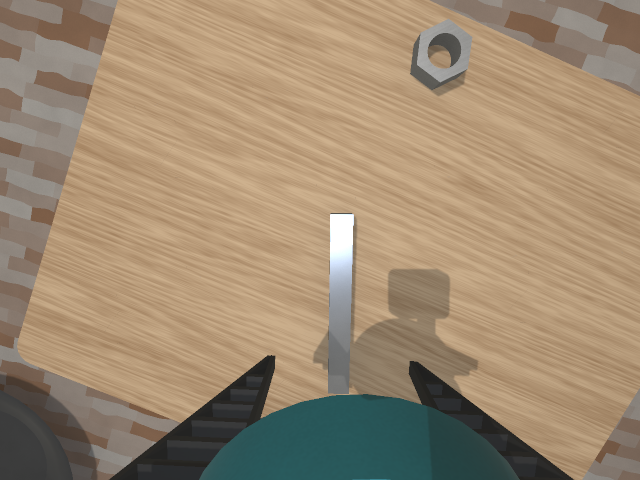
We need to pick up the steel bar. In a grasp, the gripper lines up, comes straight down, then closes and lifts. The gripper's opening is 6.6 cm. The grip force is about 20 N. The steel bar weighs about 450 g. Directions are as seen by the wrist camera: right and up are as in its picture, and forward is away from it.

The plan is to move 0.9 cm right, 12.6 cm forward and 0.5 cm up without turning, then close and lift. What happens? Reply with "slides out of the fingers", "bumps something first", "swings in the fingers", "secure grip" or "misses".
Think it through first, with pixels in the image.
Open fingertips: (304, 302) and (380, 305)
Their height above the table: 1.0 cm
Way in: clear.
The fingers overlap it by 1.0 cm from their tips.
Width at the pads: 1.8 cm
Once gripped, the pads press on it head-on.
Weight: about 450 g
Center of mass: (339, 304), 0.0 cm horizontally from the middle of where it's gripped
The pads can hold that.
Answer: secure grip

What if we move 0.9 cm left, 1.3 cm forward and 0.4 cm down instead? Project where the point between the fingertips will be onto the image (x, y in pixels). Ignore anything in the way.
(323, 362)

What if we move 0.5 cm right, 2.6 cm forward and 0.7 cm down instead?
(347, 360)

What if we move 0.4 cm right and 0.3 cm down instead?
(349, 370)

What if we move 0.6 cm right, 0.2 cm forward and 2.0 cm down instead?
(354, 403)
